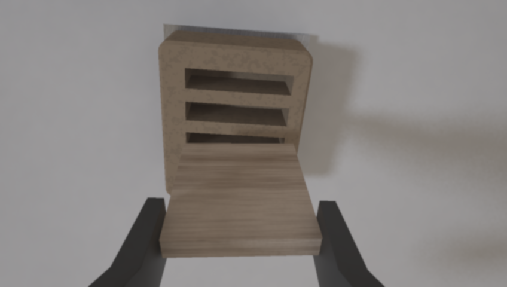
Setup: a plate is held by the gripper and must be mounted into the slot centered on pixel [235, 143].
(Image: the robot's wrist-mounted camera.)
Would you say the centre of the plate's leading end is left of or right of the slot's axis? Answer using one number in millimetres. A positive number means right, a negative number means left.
+1.5
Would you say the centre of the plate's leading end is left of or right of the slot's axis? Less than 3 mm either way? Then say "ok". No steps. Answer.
ok
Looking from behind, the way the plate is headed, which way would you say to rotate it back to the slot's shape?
Clockwise.
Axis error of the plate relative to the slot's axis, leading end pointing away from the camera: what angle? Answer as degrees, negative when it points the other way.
-2.4
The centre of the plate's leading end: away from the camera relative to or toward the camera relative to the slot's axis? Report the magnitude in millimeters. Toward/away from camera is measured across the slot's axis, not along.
toward, 6.8 mm
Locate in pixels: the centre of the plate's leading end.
x=239, y=150
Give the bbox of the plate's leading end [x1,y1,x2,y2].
[183, 142, 293, 157]
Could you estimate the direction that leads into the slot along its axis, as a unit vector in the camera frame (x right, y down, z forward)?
[-0.04, -0.48, 0.88]
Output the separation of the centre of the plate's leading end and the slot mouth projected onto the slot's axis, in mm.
17.9 mm
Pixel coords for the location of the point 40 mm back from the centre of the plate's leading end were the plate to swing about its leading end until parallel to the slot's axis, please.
x=239, y=223
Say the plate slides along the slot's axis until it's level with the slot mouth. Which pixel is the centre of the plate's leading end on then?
x=238, y=129
